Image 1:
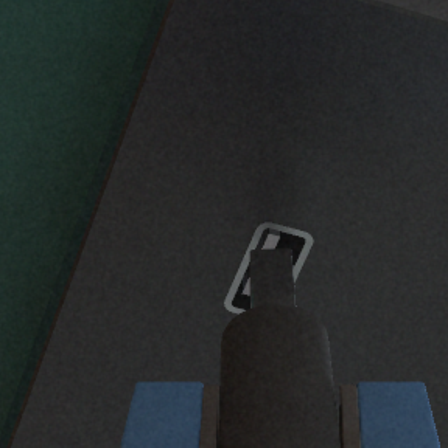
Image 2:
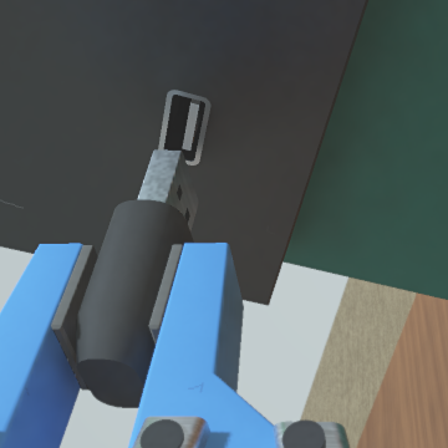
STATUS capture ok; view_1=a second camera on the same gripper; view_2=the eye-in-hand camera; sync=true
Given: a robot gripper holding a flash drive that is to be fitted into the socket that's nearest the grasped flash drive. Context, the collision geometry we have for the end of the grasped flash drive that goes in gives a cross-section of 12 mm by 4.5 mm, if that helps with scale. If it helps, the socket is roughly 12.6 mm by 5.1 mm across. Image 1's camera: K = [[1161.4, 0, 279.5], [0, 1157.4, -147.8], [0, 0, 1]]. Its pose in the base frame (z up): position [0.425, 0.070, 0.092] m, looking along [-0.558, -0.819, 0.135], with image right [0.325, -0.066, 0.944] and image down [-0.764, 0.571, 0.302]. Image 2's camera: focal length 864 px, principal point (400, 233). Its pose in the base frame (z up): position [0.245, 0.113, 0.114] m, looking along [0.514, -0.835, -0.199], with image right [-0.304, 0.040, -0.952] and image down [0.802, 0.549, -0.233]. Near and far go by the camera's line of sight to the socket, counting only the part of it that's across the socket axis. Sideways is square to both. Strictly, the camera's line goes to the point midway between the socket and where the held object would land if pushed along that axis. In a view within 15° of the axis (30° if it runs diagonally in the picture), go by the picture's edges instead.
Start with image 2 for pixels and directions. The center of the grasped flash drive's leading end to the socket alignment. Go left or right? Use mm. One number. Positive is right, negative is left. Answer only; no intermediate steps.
-1.2
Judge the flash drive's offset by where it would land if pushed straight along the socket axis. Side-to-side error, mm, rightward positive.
1.2 mm
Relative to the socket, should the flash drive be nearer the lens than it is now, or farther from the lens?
Nearer
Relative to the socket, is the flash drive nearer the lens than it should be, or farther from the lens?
Farther
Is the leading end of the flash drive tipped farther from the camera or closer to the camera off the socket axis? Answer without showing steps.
Closer
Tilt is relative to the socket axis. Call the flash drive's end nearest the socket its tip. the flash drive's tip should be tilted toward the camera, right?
no
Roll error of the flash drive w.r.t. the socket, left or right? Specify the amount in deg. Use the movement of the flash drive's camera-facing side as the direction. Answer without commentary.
19° left
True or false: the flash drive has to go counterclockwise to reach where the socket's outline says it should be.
False.
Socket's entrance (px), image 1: (268, 272)
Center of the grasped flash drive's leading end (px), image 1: (270, 294)
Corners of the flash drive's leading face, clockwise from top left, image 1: (249, 248), (291, 246), (291, 339), (250, 340)
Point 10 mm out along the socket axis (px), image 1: (267, 340)
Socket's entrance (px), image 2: (183, 128)
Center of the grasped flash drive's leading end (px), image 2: (177, 176)
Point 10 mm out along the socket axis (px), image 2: (170, 169)
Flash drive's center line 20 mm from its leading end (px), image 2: (145, 280)
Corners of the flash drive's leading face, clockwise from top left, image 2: (153, 148), (182, 149), (199, 202), (172, 201)
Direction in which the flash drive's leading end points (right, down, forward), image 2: [0.06, -0.77, 0.63]
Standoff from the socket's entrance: 7.1 mm
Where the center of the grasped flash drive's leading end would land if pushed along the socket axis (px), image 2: (186, 147)
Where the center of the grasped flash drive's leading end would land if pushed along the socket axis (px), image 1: (271, 247)
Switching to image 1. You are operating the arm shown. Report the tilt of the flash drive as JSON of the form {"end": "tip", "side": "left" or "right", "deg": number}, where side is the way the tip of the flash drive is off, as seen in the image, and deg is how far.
{"end": "tip", "side": "left", "deg": 2}
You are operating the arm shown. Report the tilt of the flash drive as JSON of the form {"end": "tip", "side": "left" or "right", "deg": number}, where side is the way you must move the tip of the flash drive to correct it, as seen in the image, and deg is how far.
{"end": "tip", "side": "right", "deg": 2}
